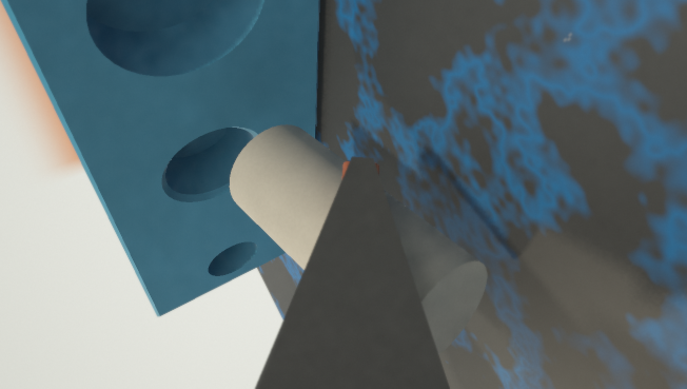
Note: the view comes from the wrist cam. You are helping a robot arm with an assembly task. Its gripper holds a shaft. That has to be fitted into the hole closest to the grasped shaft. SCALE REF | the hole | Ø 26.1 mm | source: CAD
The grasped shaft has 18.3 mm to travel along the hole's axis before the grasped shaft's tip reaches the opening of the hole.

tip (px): [273, 168]
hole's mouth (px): [214, 166]
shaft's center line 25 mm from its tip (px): [336, 222]
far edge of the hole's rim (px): [229, 187]
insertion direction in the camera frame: [-0.55, -0.69, 0.48]
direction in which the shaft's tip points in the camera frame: [-0.67, -0.44, 0.59]
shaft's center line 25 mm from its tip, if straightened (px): [324, 247]
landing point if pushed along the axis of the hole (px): [241, 118]
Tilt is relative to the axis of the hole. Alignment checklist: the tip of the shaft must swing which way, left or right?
right
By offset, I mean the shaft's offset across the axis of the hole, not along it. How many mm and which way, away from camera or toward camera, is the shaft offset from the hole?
12.5 mm toward the camera.
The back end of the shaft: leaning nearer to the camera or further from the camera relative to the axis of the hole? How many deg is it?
13 degrees nearer
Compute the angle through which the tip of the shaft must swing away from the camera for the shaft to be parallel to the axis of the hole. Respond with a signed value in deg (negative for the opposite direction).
-13
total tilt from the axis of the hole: 17 degrees
